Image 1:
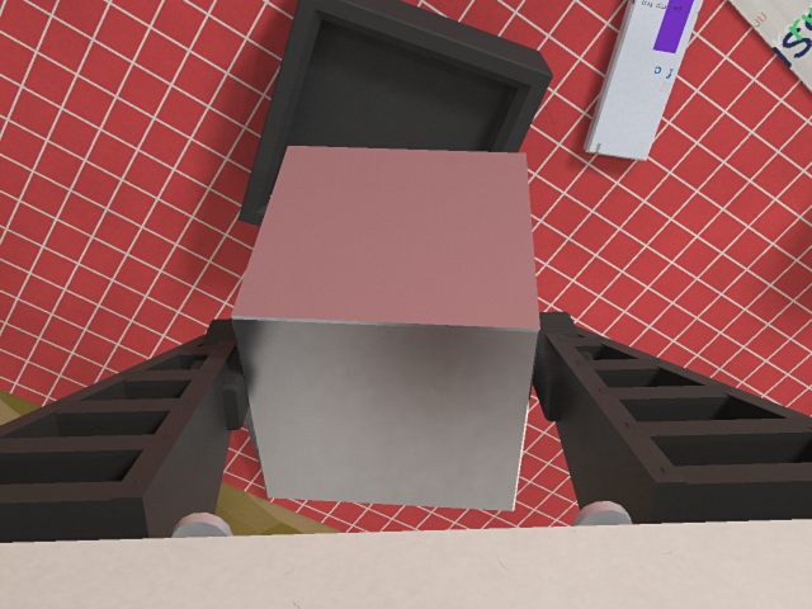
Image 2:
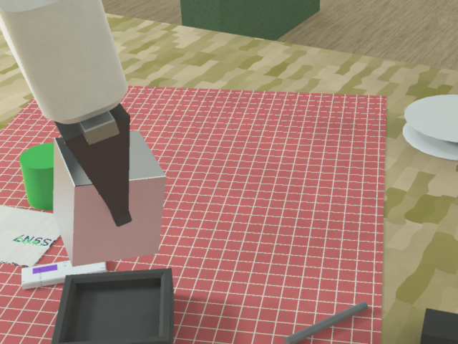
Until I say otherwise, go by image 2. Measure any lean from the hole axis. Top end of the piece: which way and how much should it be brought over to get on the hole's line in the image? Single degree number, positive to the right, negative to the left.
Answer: -9°
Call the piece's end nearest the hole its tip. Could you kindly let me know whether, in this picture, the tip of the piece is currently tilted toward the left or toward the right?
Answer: The tip is tilted toward the left.
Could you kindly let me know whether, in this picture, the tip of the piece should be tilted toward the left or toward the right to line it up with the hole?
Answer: The tip should be tilted toward the right.
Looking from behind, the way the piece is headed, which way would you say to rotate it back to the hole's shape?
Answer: Clockwise.
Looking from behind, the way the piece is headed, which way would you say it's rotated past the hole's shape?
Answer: Counterclockwise.
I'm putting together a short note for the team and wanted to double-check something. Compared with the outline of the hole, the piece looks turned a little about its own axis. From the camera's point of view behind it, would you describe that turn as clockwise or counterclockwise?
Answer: Counterclockwise
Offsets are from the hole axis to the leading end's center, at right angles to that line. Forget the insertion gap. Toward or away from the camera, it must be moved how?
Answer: Toward the camera
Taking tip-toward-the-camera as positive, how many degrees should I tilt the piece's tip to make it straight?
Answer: 4 degrees
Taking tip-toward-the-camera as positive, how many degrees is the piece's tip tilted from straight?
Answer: -4 degrees
